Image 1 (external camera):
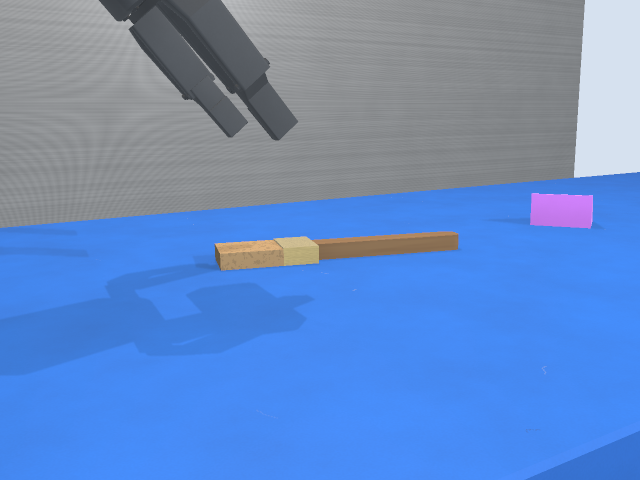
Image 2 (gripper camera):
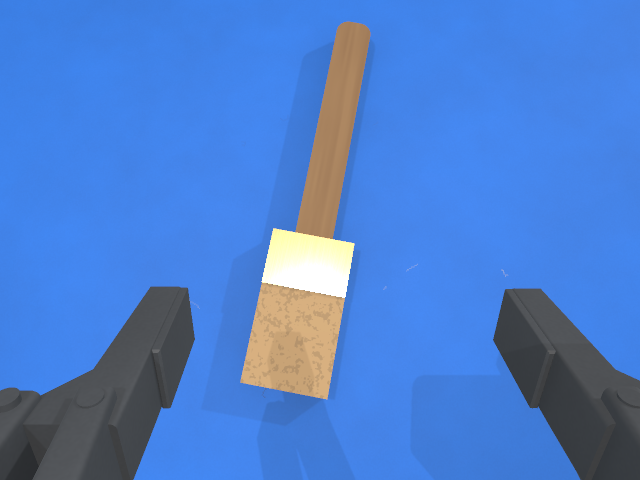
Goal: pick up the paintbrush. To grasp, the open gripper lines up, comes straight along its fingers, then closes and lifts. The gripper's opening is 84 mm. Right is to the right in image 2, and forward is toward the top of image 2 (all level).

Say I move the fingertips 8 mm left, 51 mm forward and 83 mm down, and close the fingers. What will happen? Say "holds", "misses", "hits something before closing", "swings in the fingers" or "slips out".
holds

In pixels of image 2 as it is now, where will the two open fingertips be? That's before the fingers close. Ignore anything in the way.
(226, 216) and (402, 218)

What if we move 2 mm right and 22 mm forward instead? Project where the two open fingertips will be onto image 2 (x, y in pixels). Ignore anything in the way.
(205, 234) and (499, 236)

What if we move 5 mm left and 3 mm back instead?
(171, 323) and (480, 324)
